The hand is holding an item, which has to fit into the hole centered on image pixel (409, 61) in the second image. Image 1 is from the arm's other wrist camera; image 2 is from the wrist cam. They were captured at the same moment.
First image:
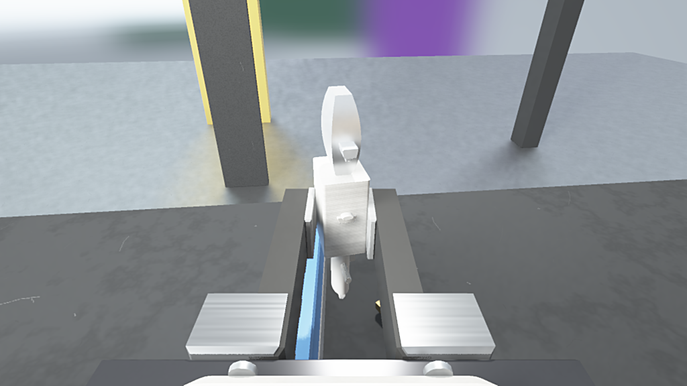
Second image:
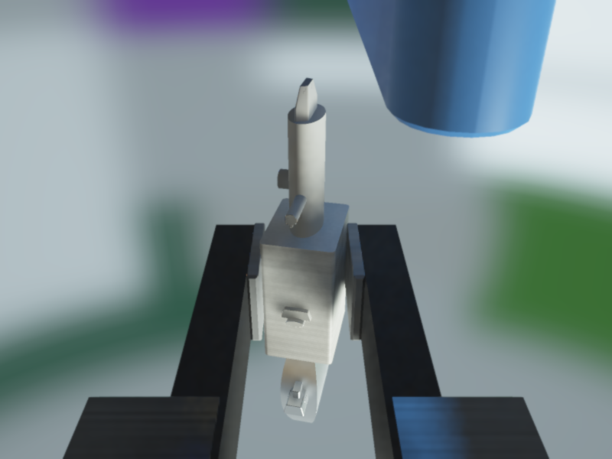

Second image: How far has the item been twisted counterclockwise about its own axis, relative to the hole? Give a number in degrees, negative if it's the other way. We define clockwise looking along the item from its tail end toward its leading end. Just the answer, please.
12
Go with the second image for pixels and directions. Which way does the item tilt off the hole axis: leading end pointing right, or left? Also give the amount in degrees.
0 degrees
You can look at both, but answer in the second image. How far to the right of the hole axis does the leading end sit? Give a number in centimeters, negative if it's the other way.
-1.73
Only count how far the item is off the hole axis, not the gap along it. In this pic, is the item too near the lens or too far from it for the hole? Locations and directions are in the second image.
Too far
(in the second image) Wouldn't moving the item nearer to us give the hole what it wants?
Yes
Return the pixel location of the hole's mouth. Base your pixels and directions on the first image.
(297, 308)
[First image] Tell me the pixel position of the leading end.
(340, 293)
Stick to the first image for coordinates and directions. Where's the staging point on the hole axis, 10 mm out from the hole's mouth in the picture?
(296, 290)
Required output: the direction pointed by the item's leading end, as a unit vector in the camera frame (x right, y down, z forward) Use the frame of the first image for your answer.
[0.00, 0.86, 0.52]
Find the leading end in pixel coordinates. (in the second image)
(306, 82)
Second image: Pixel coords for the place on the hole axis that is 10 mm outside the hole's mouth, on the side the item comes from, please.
(404, 118)
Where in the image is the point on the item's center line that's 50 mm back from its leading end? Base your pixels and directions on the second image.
(306, 306)
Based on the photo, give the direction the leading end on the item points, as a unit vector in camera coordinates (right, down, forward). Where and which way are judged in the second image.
[0.00, -0.86, -0.52]
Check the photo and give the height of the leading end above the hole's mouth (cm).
0.45 cm
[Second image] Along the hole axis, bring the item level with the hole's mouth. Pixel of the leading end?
(306, 56)
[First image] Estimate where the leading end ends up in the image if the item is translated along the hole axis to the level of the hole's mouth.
(340, 301)
